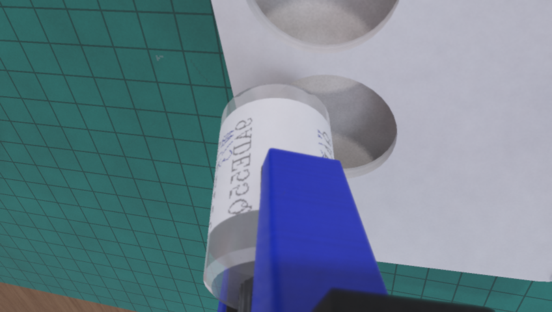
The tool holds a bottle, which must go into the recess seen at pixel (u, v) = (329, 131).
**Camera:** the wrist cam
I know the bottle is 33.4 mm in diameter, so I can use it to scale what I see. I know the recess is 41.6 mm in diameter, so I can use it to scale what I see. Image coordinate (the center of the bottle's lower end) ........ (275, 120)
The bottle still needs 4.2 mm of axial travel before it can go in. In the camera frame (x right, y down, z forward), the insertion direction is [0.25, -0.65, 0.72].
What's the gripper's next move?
Swing the bottle's tail end 15 degrees left and 4 degrees towards the camera, pivoting on its leading end. Shift the bottle 17.4 mm right. Then guide it straight in.
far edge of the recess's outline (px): (312, 174)
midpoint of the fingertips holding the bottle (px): (276, 212)
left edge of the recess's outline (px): (268, 110)
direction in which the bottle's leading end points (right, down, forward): [0.00, -0.75, 0.66]
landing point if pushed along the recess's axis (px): (278, 112)
